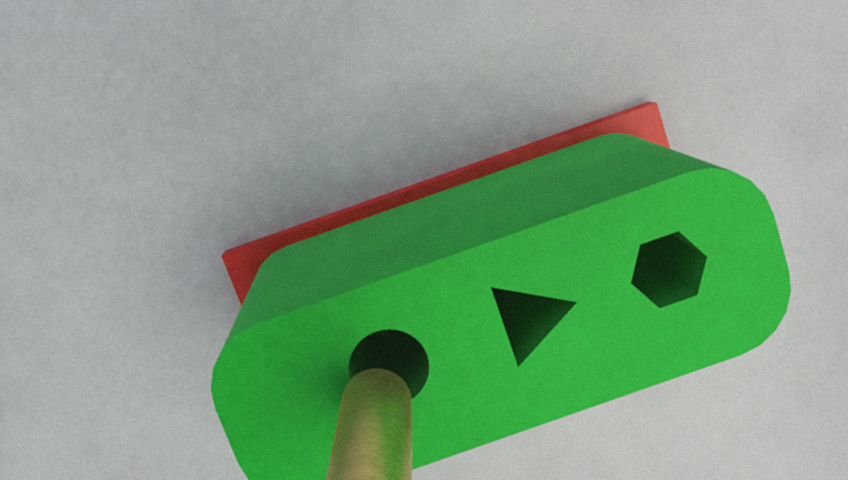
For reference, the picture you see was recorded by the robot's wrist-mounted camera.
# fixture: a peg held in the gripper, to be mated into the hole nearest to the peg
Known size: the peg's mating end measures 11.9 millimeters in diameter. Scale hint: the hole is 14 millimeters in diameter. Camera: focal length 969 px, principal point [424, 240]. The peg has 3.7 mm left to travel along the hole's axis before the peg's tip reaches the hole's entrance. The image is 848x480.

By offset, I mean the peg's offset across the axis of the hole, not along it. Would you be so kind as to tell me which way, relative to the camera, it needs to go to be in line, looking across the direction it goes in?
Toward the camera

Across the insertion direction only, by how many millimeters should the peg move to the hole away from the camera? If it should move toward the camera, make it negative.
-4.6 mm

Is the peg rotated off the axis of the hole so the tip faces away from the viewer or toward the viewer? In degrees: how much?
away, 1 deg
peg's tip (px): [376, 401]
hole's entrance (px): [389, 368]
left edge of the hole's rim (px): [348, 370]
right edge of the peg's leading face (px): [411, 400]
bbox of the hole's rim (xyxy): [348, 329, 429, 406]
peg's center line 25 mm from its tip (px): [370, 463]
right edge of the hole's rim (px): [429, 365]
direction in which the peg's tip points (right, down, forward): [-0.01, -0.19, 0.98]
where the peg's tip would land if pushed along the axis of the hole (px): [376, 394]
